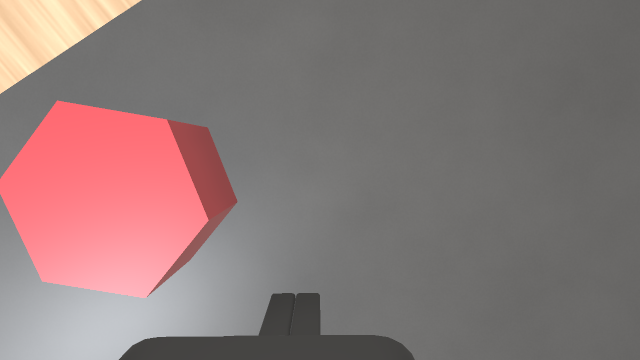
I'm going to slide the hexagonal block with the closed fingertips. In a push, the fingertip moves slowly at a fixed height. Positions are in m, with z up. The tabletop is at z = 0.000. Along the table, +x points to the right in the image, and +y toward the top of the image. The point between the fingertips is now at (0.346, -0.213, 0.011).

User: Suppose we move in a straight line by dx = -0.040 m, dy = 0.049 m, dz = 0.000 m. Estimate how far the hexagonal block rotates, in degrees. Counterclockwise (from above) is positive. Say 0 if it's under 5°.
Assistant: 24

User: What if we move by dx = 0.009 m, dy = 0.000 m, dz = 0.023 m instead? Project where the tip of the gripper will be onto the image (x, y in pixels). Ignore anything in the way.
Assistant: (317, 349)

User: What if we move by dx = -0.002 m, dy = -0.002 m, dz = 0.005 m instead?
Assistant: (290, 321)

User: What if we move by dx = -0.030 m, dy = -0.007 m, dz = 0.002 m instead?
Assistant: (219, 329)

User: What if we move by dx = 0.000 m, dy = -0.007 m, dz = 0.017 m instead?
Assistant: (290, 356)
